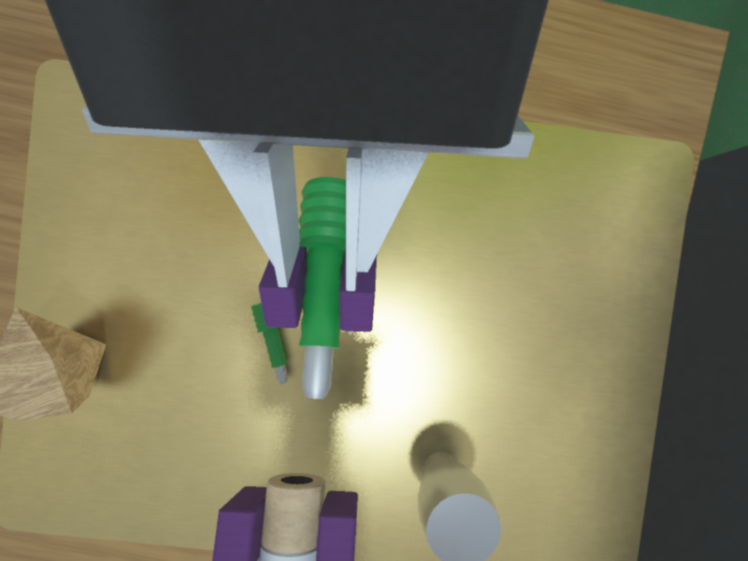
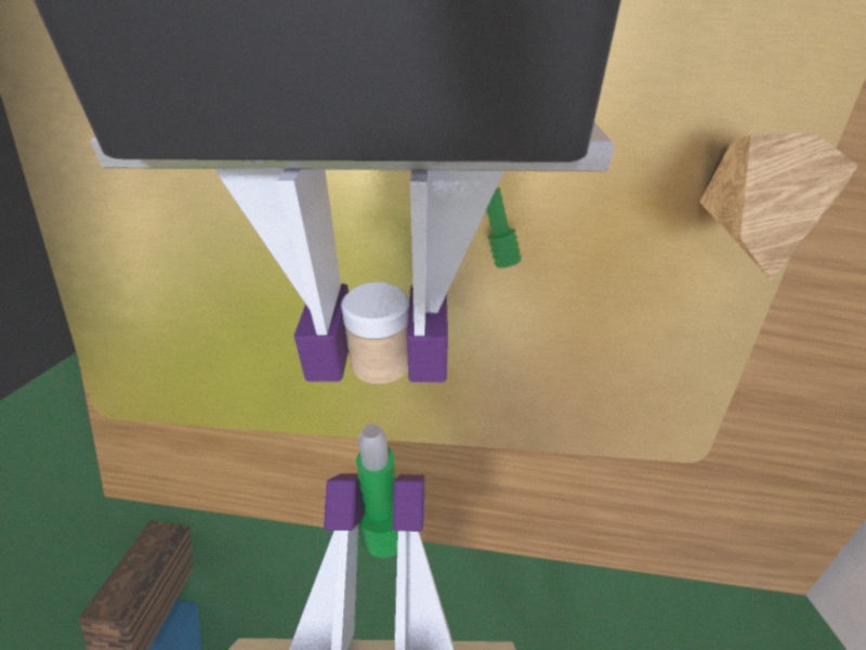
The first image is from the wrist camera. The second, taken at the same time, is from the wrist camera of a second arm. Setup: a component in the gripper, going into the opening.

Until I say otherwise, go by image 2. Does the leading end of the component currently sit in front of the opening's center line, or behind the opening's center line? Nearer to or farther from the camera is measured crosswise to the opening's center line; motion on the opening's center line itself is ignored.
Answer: in front

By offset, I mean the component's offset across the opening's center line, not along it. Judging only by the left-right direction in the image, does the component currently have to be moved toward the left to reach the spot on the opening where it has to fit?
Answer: No
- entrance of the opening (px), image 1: [297, 479]
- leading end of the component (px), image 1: [315, 398]
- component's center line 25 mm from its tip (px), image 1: [321, 320]
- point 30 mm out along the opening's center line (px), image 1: [305, 383]
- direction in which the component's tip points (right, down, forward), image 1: [-0.05, 0.97, -0.23]
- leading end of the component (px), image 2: [371, 431]
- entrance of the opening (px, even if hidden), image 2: [381, 362]
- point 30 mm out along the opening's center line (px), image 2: [387, 424]
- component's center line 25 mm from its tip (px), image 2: [377, 473]
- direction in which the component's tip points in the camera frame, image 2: [0.00, -0.77, -0.64]
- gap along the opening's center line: 26 mm
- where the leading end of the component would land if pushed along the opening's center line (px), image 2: [364, 377]
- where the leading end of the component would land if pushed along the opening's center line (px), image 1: [308, 486]
